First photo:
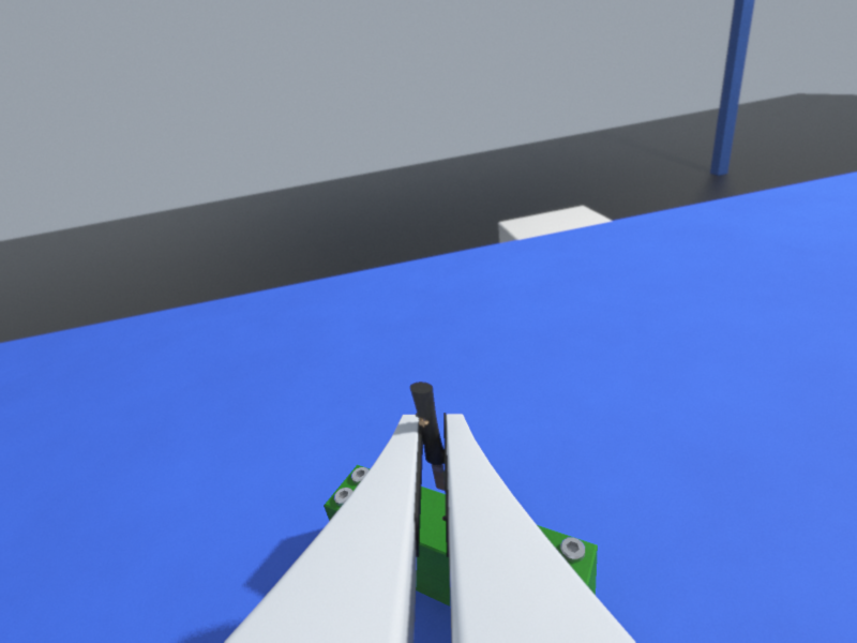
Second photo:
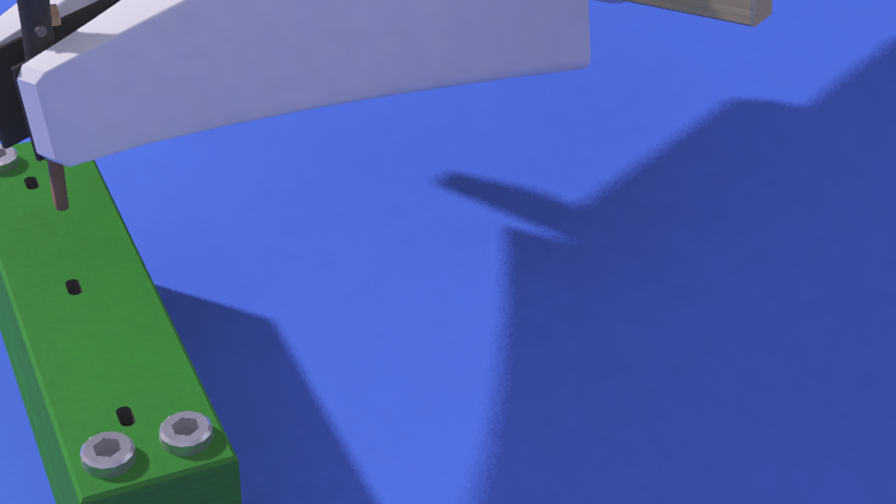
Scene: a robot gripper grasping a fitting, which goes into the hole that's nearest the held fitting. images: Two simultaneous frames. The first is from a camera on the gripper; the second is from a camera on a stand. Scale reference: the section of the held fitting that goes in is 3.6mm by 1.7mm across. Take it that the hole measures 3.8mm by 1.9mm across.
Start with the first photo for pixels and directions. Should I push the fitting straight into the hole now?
Yes. It's lined up and straight, so push it straight in.
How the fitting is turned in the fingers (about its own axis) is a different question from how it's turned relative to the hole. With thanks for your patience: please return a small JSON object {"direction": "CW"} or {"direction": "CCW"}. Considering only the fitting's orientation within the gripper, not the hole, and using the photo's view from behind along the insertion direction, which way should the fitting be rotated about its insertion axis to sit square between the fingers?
{"direction": "CCW"}
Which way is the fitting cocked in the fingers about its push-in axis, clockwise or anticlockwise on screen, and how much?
clockwise, 27.7°
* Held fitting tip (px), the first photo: (441, 487)
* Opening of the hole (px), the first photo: (448, 519)
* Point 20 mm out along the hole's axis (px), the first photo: (438, 471)
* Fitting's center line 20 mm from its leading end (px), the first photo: (431, 435)
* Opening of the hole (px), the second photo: (73, 287)
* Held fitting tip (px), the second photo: (60, 204)
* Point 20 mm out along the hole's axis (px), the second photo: (54, 162)
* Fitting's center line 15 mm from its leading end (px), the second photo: (47, 103)
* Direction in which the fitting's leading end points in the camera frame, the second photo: [-0.04, 0.82, 0.57]
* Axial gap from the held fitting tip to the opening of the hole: 13.6 mm
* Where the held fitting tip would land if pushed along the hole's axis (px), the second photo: (73, 287)
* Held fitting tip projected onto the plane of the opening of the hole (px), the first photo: (447, 519)
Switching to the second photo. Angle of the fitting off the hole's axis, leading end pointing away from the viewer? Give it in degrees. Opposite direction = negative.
0.0
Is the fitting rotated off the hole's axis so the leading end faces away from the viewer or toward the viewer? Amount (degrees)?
0.0°
